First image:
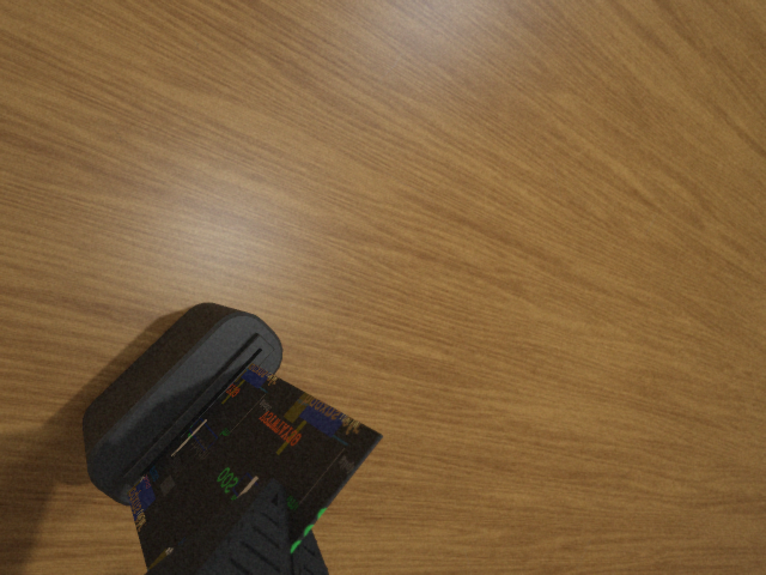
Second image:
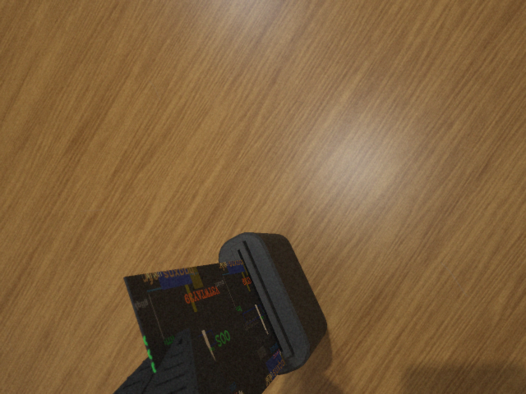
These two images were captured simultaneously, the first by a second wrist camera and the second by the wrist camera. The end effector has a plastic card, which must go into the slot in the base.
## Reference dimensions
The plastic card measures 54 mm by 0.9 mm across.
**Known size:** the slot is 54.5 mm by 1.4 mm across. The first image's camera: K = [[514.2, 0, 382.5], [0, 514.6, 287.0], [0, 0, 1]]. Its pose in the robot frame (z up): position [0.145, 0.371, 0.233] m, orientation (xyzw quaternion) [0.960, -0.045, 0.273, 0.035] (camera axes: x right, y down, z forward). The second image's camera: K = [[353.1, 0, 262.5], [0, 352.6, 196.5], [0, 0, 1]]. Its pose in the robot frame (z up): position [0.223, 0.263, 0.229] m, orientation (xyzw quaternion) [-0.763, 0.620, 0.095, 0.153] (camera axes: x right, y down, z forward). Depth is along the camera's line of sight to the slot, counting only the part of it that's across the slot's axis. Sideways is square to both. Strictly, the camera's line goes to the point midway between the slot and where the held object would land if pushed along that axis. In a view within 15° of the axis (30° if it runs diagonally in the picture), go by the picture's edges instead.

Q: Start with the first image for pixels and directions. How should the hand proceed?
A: Move the plastic card 3.9 mm right and 4.0 mm up in the image. Then push it straight in.
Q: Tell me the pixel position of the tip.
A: (194, 425)
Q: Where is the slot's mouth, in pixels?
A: (204, 409)
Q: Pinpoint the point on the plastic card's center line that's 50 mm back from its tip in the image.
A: (237, 480)
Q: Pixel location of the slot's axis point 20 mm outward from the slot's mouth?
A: (219, 425)
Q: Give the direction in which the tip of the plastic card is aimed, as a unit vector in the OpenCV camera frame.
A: [-0.52, -0.04, 0.85]
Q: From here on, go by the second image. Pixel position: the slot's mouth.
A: (259, 298)
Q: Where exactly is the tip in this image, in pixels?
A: (262, 310)
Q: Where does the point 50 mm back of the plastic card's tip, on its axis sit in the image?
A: (216, 336)
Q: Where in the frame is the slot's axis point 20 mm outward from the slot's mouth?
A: (244, 305)
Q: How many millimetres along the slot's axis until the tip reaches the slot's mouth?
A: 2.7 mm
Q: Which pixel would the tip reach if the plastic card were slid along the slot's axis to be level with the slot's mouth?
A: (264, 309)
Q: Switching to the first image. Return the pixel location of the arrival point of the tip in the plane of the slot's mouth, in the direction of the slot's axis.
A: (192, 422)
